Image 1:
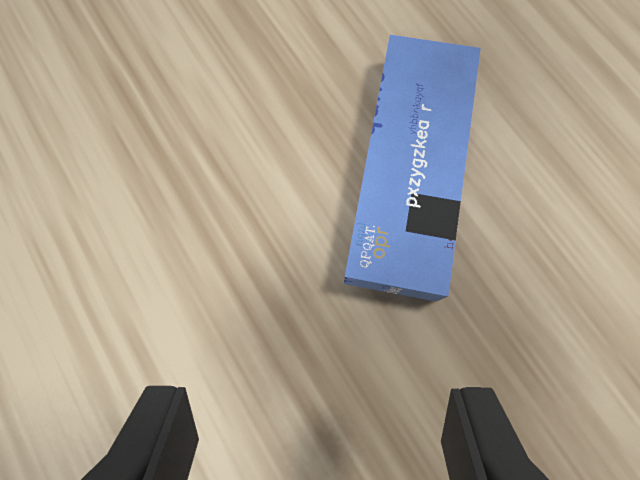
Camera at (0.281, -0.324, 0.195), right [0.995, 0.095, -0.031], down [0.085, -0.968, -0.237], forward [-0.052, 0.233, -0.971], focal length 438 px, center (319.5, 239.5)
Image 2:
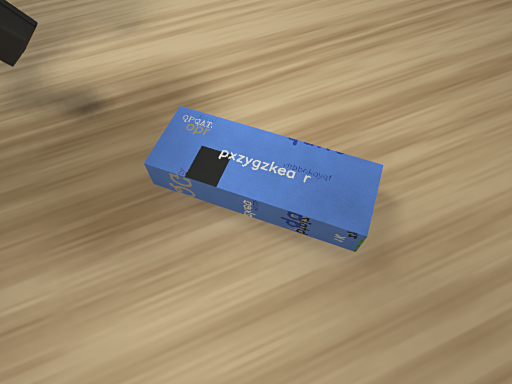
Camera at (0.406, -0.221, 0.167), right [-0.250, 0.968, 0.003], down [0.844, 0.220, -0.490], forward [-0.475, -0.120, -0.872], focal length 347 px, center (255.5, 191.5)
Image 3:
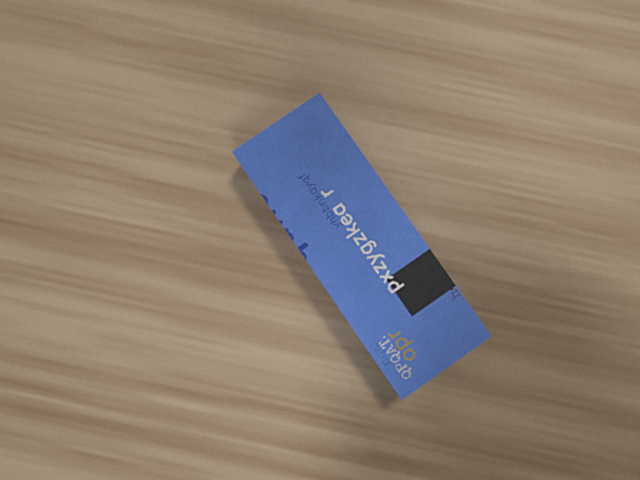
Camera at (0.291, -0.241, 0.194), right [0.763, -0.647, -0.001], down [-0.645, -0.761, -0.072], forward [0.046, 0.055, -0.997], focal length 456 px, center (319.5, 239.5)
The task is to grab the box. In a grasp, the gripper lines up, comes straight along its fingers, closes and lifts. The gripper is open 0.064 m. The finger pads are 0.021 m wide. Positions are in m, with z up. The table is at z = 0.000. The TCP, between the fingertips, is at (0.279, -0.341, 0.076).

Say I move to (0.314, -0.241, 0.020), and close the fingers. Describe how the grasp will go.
It's held firmly, and lifts cleanly.

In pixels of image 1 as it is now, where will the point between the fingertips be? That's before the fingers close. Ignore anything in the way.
(428, 155)

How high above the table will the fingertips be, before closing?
0.020 m

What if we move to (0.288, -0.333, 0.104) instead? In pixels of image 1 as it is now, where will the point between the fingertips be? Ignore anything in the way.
(367, 395)

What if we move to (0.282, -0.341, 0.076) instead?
(330, 415)

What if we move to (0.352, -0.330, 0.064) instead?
(584, 395)

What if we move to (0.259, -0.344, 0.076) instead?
(239, 419)

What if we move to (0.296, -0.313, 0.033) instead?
(377, 318)

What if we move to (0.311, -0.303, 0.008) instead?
(408, 303)

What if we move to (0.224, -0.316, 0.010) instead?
(200, 313)
